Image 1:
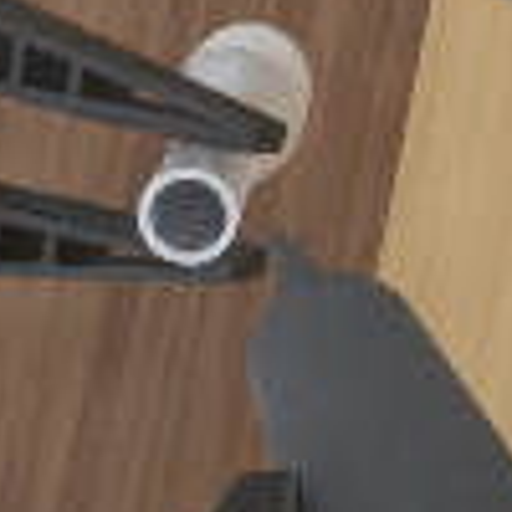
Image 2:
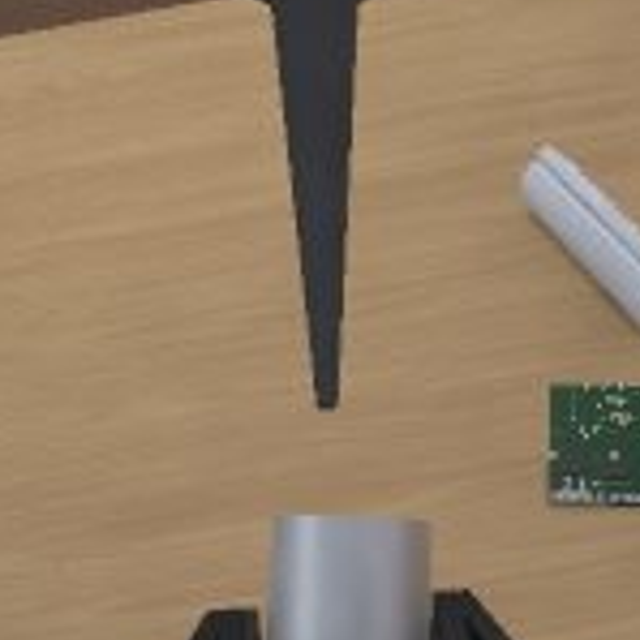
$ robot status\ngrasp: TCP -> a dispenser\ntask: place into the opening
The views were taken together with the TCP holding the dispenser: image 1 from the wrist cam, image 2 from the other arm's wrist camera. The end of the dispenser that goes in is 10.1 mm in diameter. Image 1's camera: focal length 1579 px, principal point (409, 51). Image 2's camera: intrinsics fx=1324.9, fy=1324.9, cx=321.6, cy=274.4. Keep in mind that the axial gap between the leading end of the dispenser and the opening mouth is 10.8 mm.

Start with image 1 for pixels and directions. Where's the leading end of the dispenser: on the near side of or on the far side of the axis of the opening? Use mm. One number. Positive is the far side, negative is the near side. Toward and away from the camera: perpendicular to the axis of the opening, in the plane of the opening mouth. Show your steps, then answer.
Image 1: tip at (277, 235), opening at (188, 216)
Image 2: tip at (327, 407), opening at (351, 519)
Let g be the gap along the axis, d the offset away from image 1's camera, and s the offset to the right in image 1
s ≈ 12.1 mm
In image 1 it looks -2.4 mm out along the axis: 0.29 g + 0.95 d - 0.09 s = -2.4
In image 2 it looks 10.4 mm out along the axis: 1.0 g + 0.01 d - 0.03 s = 10.4
Solving: g = 10.8 mm, d = -4.7 mm
=> -4.7
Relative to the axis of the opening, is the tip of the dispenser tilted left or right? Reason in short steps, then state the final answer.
Tip at (277, 235)
50 mm back along its center line: (337, 359)
If it were straight, that would be at (243, 377)
The difference has a component of 83.2 px right
At about 10.12 px/mm, that's 83.2 / 10.12 = 8.2 mm
Its back end leans asin(8.2 / 50) = 9° that way, so its tip points left
=> left
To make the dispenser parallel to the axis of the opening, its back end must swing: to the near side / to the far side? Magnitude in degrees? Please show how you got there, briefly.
Tip at (277, 235)
50 mm back along its center line: (337, 359)
If it were straight, that would be at (243, 377)
The difference has a component of 43.8 px to the near side
At about 9.7 px/mm, that's 43.8 / 9.7 = 4.5 mm
Its back end leans asin(4.5 / 50) = 5° that way, so its tip points to the far side
=> far side, 5 degrees
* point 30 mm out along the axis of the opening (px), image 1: (156, 284)
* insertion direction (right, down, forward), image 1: [-0.02, -0.16, 0.99]
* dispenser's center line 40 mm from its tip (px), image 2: (316, 43)
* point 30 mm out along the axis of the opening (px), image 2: (359, 173)
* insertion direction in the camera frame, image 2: [-0.03, 0.98, -0.21]
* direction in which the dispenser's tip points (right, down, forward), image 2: [0.03, 0.92, -0.38]
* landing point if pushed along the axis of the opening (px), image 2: (323, 523)
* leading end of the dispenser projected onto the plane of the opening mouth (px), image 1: (283, 213)
